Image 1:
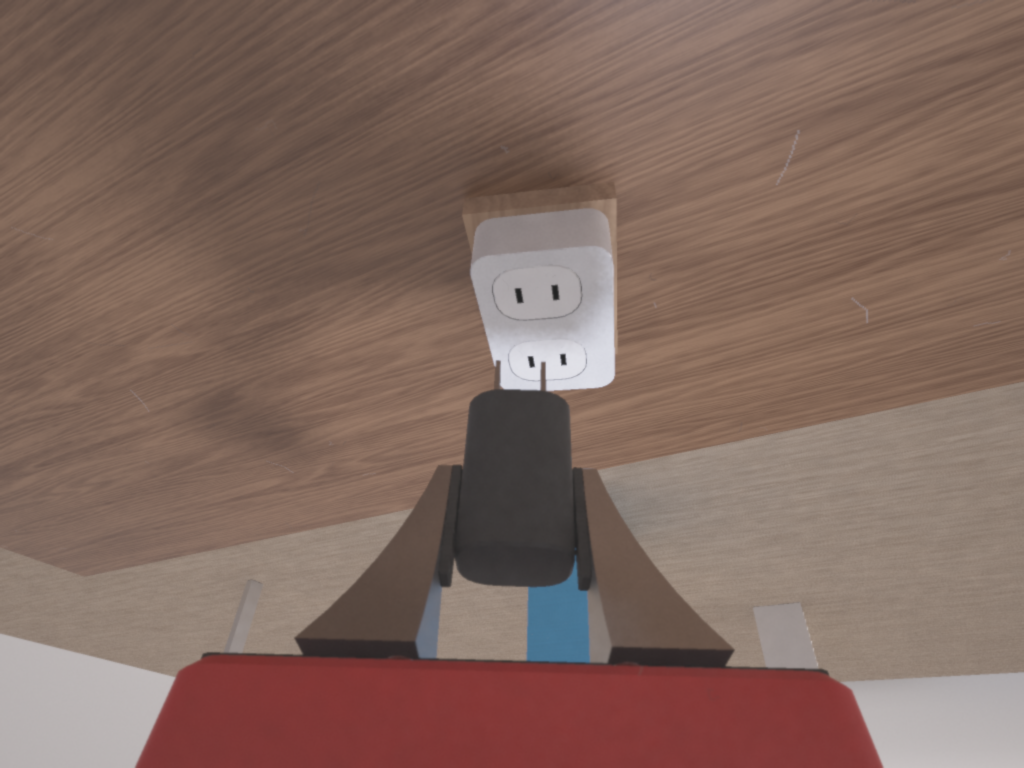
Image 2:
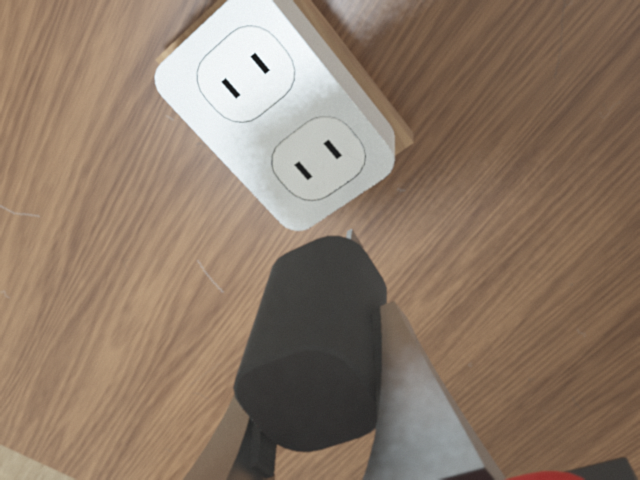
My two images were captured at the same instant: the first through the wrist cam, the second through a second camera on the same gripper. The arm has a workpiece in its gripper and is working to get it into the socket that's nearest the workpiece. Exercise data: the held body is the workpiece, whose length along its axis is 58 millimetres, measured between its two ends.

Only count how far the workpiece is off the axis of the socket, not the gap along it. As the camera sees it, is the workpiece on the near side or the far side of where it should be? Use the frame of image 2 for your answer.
the far side
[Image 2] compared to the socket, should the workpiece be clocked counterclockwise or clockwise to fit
counterclockwise
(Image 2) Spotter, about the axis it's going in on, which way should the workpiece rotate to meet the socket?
Counterclockwise
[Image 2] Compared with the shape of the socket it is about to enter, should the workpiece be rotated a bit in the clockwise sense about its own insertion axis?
No
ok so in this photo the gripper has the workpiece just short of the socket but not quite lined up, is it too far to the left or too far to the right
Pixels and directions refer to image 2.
too far to the right
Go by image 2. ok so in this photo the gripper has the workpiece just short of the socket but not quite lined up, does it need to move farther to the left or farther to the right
farther to the left
